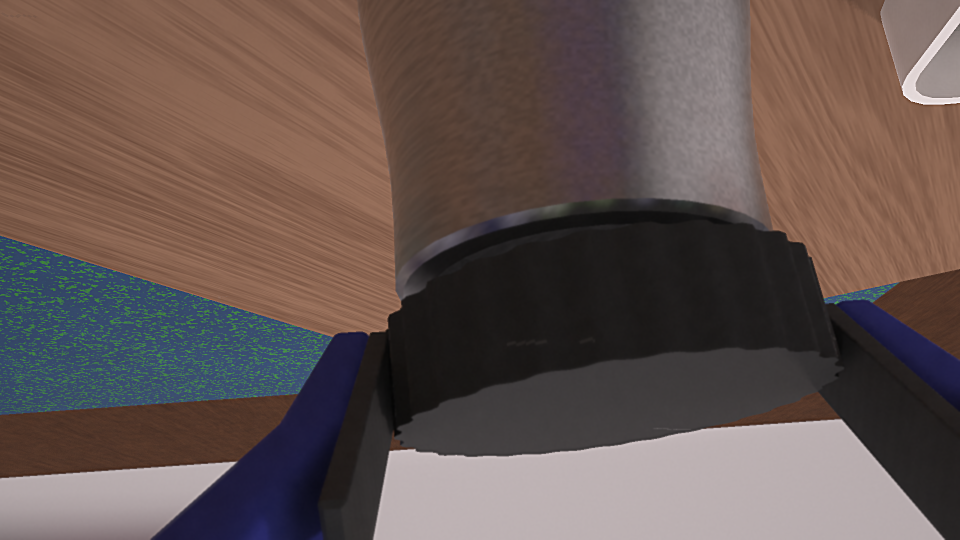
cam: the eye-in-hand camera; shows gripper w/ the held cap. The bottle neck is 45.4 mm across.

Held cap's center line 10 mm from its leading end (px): (609, 391)
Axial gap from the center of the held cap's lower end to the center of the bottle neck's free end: 2.9 mm
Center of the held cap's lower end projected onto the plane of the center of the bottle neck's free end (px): (591, 288)
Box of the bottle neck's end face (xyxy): [403, 210, 768, 338]
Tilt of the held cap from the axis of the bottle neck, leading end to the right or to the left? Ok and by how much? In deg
Left, 3°
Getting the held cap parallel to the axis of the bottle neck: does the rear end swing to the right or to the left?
Left
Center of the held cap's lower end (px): (594, 311)
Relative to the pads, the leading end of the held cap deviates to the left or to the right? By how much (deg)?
Left, 4°
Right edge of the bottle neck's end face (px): (766, 266)
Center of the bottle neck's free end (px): (582, 287)
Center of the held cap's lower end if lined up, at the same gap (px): (585, 310)
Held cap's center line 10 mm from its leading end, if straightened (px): (604, 392)
